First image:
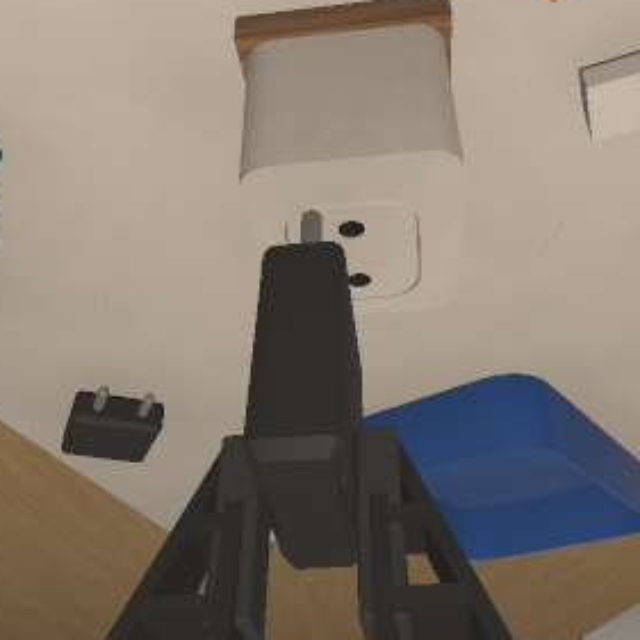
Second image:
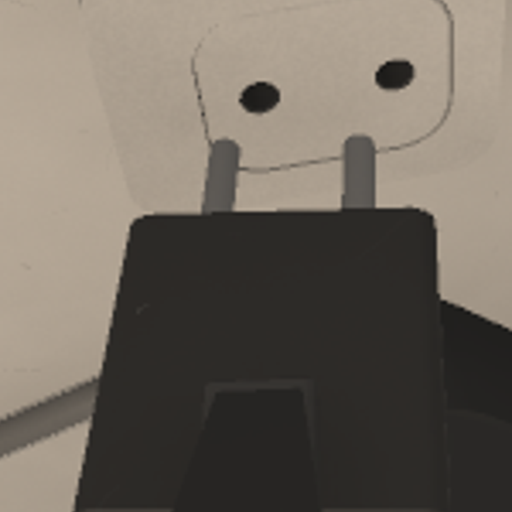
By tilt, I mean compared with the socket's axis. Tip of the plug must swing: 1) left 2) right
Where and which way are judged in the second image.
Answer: 1

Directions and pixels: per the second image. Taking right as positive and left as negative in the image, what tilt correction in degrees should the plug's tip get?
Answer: -11.4°

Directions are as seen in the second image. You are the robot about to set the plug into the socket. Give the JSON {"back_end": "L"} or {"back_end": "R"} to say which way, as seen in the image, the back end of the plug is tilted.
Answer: {"back_end": "L"}

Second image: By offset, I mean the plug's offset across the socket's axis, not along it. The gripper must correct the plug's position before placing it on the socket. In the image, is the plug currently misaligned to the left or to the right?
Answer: To the left

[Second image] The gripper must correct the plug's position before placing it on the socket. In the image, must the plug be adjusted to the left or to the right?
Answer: To the right

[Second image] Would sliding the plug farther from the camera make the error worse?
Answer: Yes
